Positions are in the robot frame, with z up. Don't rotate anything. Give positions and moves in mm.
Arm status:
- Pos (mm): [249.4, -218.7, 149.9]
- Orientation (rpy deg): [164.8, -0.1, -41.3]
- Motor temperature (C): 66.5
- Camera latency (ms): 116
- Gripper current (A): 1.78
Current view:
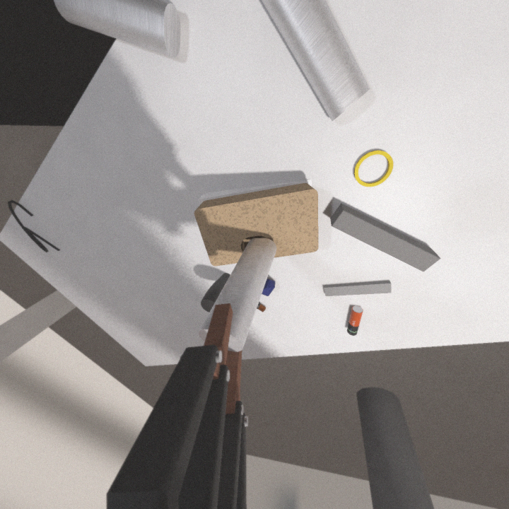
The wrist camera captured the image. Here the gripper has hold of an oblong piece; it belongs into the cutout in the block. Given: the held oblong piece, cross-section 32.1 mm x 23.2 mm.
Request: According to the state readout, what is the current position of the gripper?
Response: [249.4, -218.7, 149.9]

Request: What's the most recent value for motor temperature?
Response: 66.5 C

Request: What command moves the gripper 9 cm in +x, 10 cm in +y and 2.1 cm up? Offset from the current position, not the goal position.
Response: [90.0, 100.0, 21.0]
